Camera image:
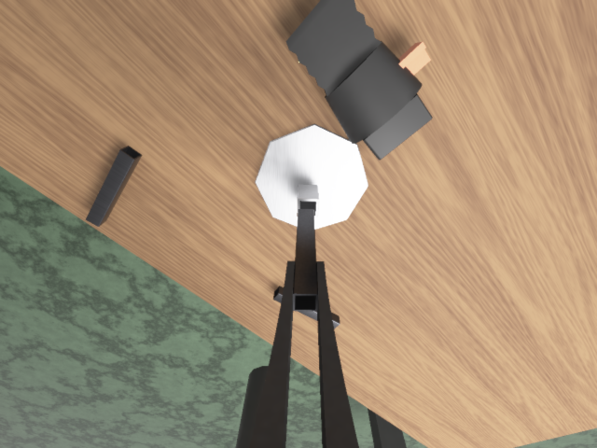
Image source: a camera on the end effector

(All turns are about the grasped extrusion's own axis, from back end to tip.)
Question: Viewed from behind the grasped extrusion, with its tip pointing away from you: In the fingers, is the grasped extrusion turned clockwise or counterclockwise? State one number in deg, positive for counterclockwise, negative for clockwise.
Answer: 0
